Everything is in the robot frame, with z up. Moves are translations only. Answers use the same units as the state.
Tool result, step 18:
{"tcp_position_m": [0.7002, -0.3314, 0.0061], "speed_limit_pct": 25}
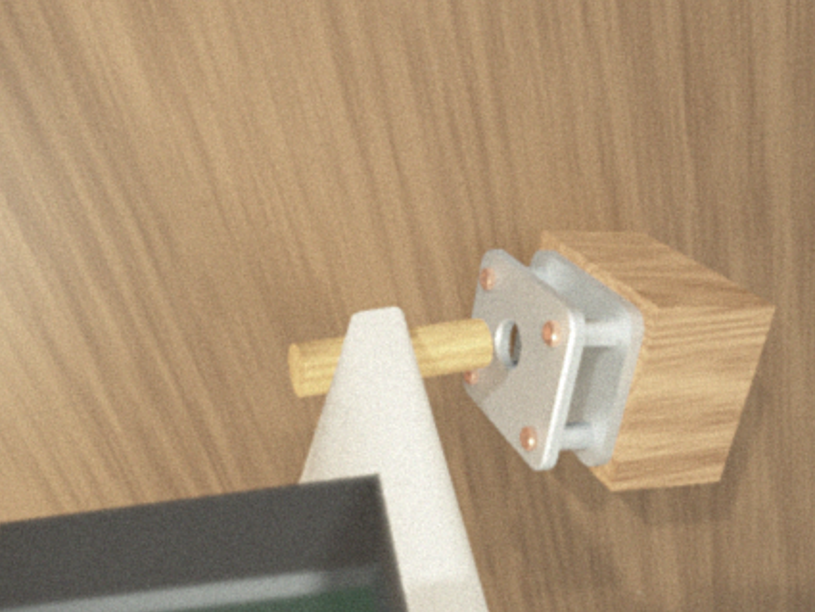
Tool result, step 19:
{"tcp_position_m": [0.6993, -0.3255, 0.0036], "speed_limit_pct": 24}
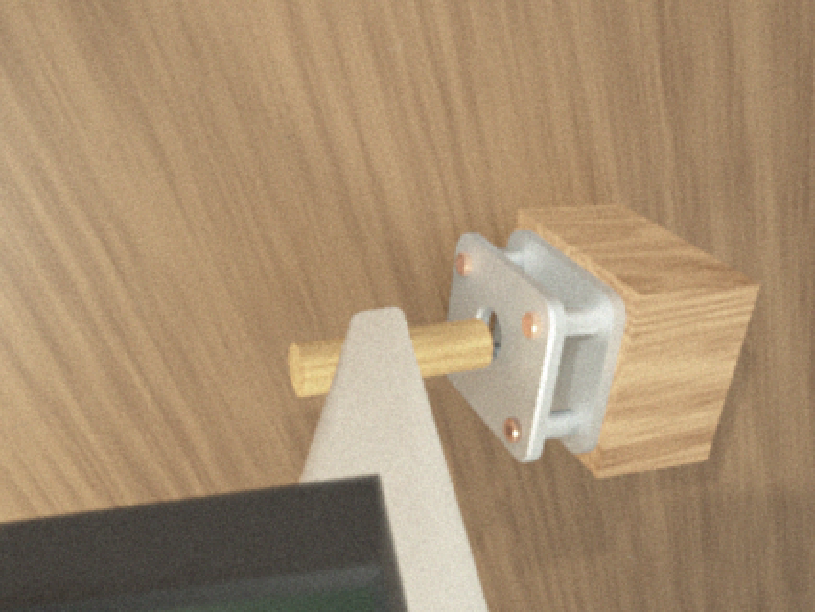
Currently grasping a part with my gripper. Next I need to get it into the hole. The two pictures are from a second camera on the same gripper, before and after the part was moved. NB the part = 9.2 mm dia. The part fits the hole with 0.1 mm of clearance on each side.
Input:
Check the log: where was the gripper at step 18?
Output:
[0.7002, -0.3314, 0.0061]

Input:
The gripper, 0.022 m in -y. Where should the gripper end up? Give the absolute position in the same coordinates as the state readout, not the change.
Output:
[0.6993, -0.3475, 0.0036]
